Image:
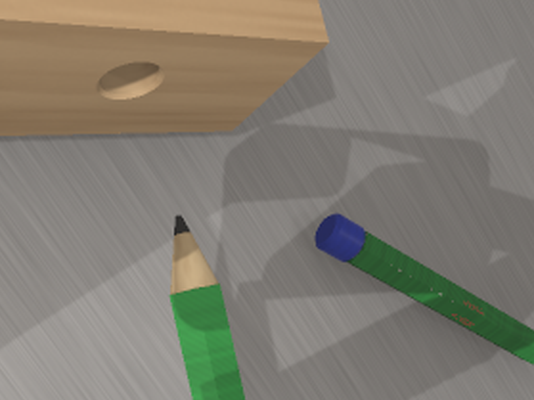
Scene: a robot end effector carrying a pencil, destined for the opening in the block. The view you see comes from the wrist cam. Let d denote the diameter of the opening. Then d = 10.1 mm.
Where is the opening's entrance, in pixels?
[130, 81]
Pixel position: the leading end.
[178, 215]
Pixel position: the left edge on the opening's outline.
[101, 89]
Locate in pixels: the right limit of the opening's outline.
[160, 74]
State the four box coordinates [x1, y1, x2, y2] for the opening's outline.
[100, 64, 160, 97]
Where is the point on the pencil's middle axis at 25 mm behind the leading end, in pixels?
[212, 371]
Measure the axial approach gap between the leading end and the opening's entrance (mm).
24.6 mm
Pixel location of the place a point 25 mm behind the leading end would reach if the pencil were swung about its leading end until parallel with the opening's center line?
[216, 371]
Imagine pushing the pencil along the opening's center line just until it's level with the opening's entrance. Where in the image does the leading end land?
[141, 66]
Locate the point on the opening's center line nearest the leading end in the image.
[165, 225]
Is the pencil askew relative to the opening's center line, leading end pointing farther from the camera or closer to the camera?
Closer
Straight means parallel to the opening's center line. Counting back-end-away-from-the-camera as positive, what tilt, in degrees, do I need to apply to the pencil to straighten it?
-5 degrees
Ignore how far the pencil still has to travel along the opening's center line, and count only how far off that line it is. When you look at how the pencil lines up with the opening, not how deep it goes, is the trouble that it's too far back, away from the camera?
No
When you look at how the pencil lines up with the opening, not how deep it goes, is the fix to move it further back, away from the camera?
Yes
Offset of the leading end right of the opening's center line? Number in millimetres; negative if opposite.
2.3
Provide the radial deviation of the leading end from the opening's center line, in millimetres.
4.5 mm
